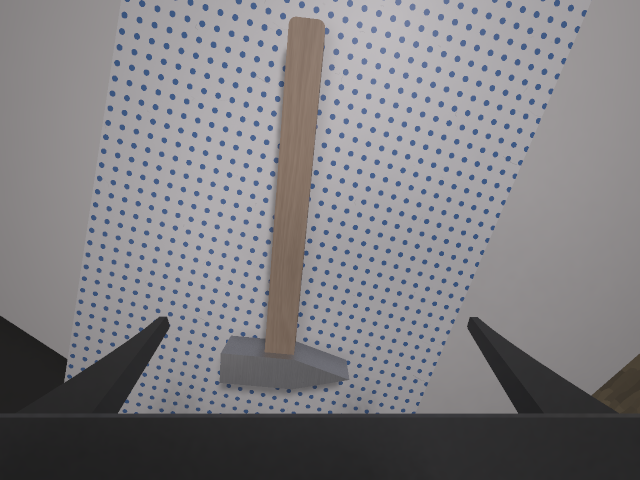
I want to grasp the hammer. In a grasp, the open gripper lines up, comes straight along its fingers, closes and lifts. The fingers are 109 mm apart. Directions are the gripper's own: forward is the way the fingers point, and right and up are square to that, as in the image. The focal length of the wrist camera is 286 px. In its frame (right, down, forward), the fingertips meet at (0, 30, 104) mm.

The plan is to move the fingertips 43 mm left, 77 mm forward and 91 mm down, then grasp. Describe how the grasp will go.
It's held firmly, and lifts cleanly.

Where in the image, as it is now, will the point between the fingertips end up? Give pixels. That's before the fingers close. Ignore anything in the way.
(261, 343)
